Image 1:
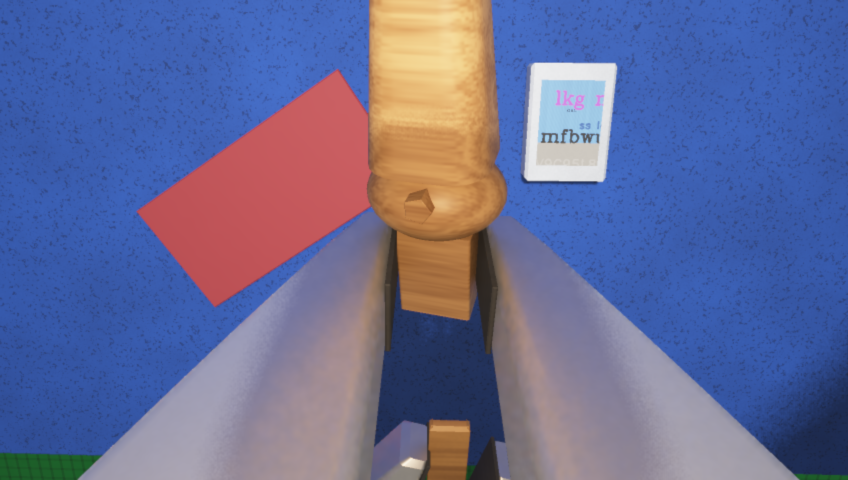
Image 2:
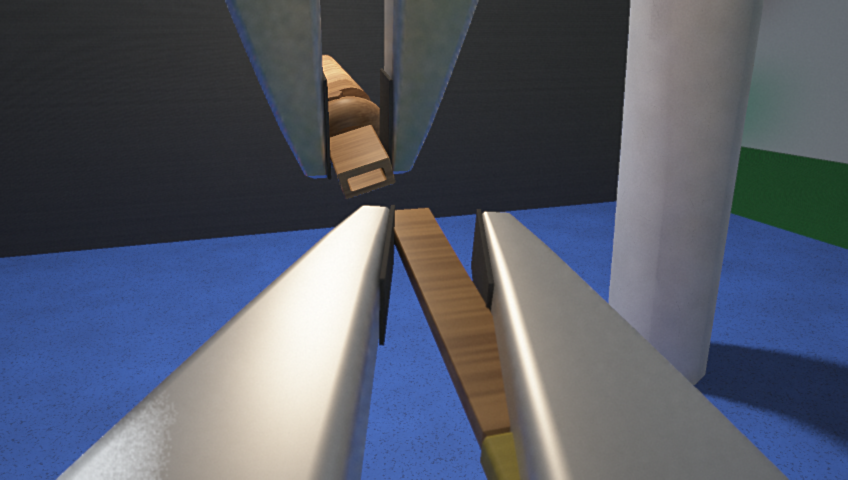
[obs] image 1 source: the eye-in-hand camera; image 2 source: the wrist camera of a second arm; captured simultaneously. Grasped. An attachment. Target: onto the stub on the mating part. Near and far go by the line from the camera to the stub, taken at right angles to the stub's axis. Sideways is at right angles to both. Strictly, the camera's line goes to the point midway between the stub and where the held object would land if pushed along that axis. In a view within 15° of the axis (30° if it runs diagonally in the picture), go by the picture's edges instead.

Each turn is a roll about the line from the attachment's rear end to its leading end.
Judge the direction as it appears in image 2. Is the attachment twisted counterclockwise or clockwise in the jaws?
Counterclockwise
